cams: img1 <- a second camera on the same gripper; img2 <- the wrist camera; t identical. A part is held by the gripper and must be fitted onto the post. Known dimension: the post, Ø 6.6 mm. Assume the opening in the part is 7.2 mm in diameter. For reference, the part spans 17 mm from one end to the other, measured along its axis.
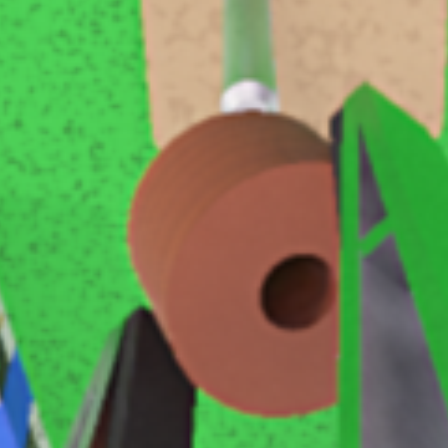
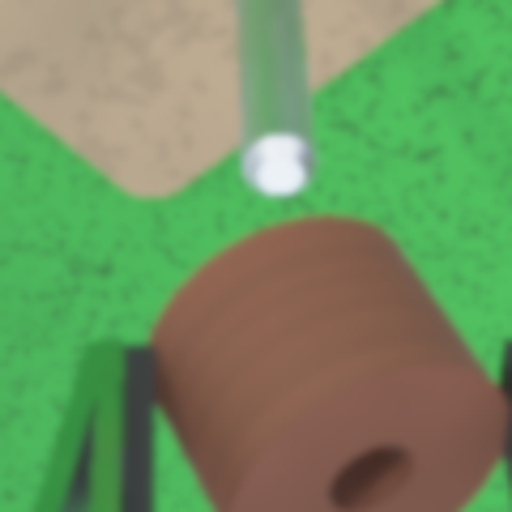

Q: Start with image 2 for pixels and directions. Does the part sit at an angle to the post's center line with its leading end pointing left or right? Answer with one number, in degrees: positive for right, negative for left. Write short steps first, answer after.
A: Leading end at x=277, y=324
10 mm back along its center line: x=329, y=410
If it were straight, that would be at x=282, y=413
The difference has a component of 47.4 px right
At about 12.91 px/mm, that's 47.4 / 12.91 = 3.7 mm
Its rear end leans asin(3.7 / 10) = 22° that way, so its leading end points left
Answer: -22
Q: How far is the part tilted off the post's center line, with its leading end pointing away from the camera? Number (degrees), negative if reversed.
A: -4
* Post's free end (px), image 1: x=250, y=112
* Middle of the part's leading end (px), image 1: x=241, y=221
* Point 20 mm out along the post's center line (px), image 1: x=254, y=218
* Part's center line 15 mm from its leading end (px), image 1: x=289, y=281
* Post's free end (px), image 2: x=280, y=175
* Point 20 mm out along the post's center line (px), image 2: x=290, y=331
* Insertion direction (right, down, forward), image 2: [-0.01, -0.70, 0.72]
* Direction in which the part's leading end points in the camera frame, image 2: [-0.38, -0.67, 0.63]
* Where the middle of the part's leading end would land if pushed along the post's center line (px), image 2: x=268, y=169
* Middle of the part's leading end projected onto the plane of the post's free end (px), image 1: x=239, y=116
